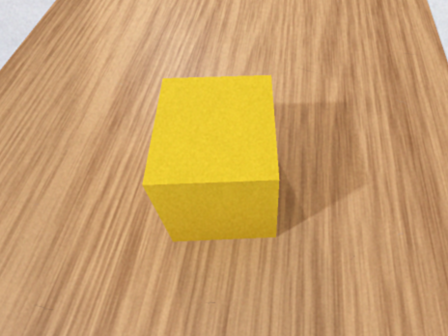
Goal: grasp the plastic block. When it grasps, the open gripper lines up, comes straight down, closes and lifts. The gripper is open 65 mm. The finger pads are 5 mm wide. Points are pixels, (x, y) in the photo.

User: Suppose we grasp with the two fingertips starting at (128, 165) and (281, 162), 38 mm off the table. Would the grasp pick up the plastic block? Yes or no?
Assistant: Yes
